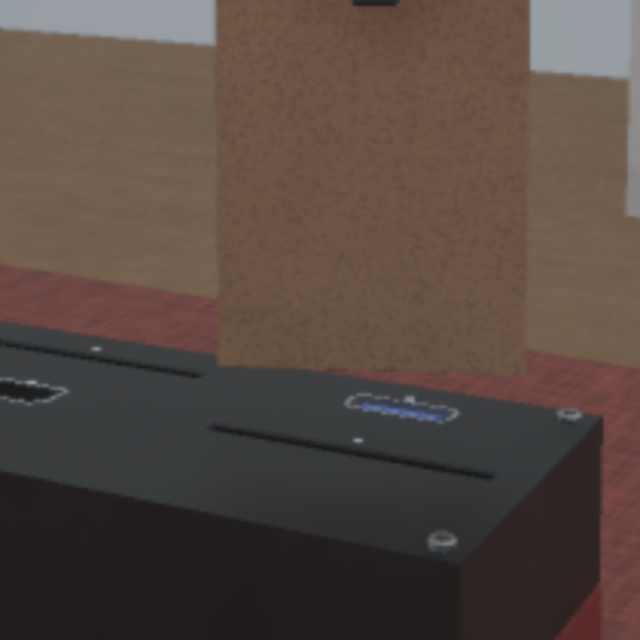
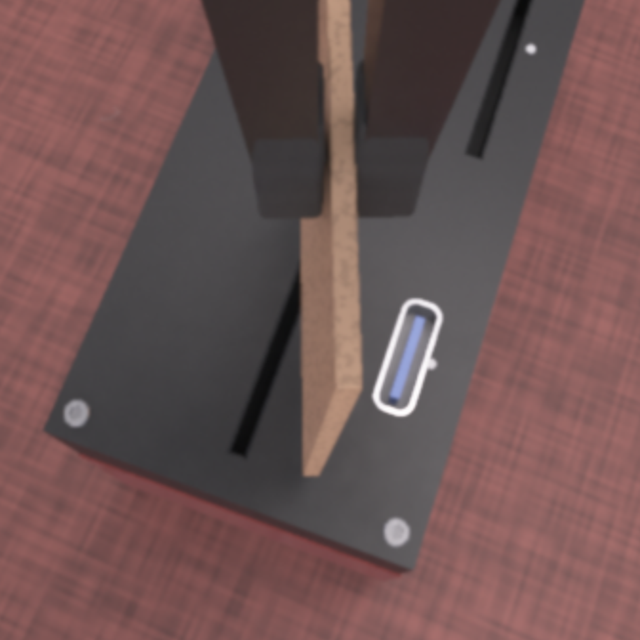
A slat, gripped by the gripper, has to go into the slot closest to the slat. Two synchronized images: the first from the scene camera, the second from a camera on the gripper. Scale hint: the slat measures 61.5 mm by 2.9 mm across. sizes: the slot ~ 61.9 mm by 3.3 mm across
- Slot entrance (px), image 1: (347,450)
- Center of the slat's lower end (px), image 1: (370,369)
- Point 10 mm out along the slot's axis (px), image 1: (347,402)
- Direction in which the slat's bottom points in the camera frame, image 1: [0.01, 0.99, 0.15]
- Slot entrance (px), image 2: (289,314)
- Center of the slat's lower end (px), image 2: (308,315)
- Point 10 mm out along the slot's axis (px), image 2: (288,302)
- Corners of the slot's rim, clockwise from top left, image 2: (330,185), (344,190), (244,456), (229,451)
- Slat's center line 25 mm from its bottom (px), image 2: (315,281)
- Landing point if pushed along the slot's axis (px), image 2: (309,334)
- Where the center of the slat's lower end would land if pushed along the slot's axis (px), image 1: (370,443)
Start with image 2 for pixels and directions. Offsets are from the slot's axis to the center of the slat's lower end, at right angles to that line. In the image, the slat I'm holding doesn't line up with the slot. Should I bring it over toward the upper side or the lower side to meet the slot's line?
upper
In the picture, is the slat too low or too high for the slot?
It's too low in the picture.
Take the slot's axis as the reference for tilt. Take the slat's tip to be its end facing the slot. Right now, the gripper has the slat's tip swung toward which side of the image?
Left
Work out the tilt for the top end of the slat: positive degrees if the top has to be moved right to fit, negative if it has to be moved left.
-2.8°
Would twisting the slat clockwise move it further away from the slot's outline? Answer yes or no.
No
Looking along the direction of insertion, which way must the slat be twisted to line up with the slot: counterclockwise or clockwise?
clockwise
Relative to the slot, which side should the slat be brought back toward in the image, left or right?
Left
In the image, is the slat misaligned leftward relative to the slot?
No
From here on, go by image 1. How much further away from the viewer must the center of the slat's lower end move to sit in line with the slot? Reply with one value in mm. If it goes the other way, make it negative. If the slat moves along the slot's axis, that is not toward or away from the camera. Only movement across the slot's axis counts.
-4
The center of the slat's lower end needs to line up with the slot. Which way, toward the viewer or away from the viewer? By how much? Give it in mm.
Toward, 4 mm
